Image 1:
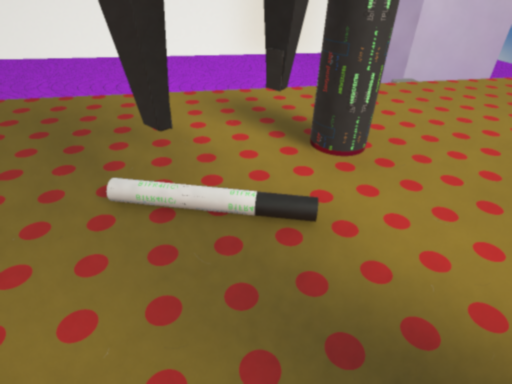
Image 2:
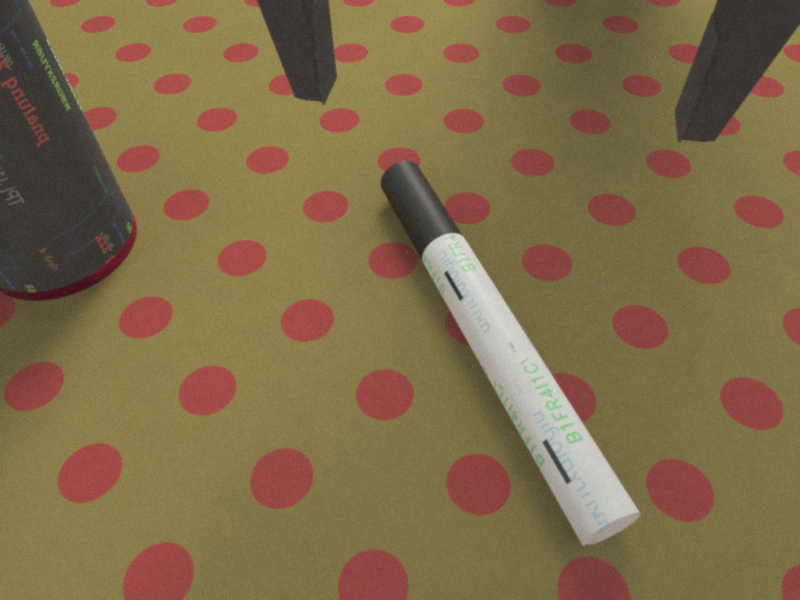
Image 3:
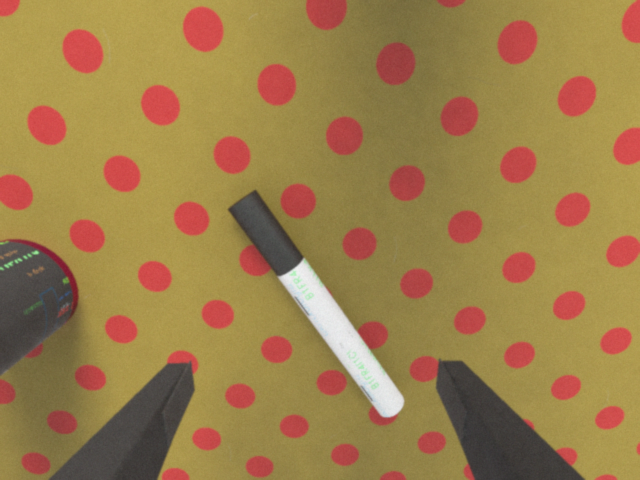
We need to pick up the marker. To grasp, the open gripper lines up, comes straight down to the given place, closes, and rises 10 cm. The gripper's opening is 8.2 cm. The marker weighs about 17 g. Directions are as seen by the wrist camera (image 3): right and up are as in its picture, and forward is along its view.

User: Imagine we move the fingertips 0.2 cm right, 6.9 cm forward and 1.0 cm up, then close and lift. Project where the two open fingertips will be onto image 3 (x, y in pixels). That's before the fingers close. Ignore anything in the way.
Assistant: (241, 309) and (399, 308)

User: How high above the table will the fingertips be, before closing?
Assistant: 0.6 cm

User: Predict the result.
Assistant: It's held firmly, and lifts cleanly.
